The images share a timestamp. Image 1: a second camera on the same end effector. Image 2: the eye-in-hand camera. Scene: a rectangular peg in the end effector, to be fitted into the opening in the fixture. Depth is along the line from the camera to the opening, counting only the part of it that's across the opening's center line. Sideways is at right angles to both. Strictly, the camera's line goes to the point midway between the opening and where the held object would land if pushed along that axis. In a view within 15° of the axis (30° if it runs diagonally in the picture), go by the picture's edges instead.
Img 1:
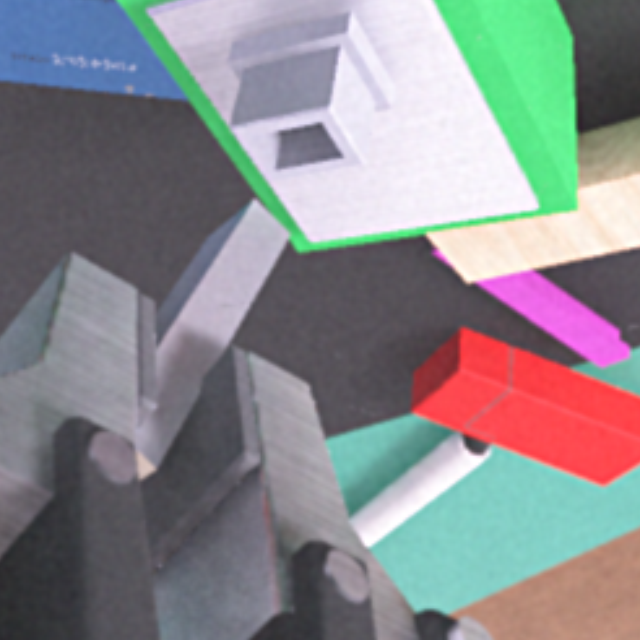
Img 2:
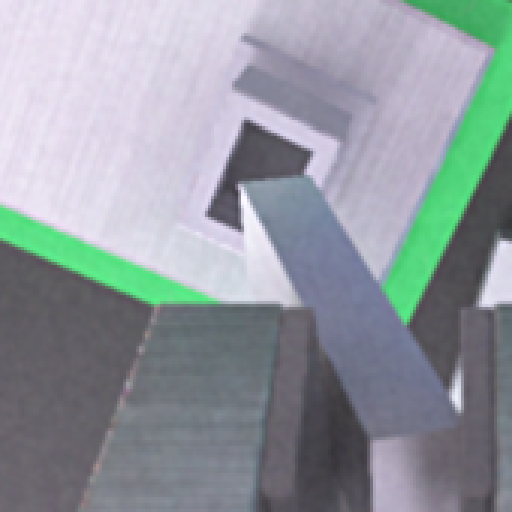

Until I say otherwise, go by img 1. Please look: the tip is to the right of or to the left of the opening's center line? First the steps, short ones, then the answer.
Tip at [248, 235], opening at [297, 147]
Gap along the axis ≈ 18.9 mm
Pushed straight in, it lands at [271, 133]
Its miss has a component of 28.1 px to the left
Scale that way ≈ 6.8 px/mm
Offset = 28.1 / 6.8 = 4.1 mm
So: left
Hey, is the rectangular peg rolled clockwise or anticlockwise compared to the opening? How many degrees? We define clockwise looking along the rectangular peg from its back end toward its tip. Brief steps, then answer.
Across its tip, its midline runs from [231, 218] to [266, 252]
Matched to the opening, that would run from [239, 214] to [257, 256]
So it's rolled about 26° anticlockwise
So: anticlockwise, 26°
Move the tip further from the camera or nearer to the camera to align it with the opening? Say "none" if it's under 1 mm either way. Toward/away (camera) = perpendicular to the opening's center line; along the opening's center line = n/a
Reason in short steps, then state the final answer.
Img 1: tip at [248, 235], opening at [297, 147]
Img 2: tip at [278, 230], opening at [258, 184]
Let g be the gap along the axis, d the offset away from img 1's camera, and s the offset to the right in img 1
s ≈ -4.1 mm
In img 1 it looks 13.1 mm out along the axis: 0.76 g + 0.65 d + 0.01 s = 13.1
In img 2 it looks 3.6 mm across the axis (right is positive): -0.87 d - 0.49 s = 3.6
Solving: g = 18.9 mm, d = -1.8 mm
So: further
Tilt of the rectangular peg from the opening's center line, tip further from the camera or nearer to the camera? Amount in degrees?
further, 17°
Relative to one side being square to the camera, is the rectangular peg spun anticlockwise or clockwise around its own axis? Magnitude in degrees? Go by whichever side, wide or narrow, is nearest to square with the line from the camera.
clockwise, 15°
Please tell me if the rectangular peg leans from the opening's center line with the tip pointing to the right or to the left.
right
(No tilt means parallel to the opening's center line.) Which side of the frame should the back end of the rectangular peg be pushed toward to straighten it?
Right
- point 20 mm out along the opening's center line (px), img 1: [275, 257]
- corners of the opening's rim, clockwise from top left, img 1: [250, 136], [321, 121], [344, 157], [274, 171]
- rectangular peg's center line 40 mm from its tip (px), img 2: [402, 462]
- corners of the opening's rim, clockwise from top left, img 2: [244, 117], [314, 151], [272, 247], [204, 216]
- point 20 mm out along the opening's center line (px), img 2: [229, 238]
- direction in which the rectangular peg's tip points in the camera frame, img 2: [-0.34, -0.54, 0.77]
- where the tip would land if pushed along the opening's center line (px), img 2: [300, 179]
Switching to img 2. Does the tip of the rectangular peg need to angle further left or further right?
Further right
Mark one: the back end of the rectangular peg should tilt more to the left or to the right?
left
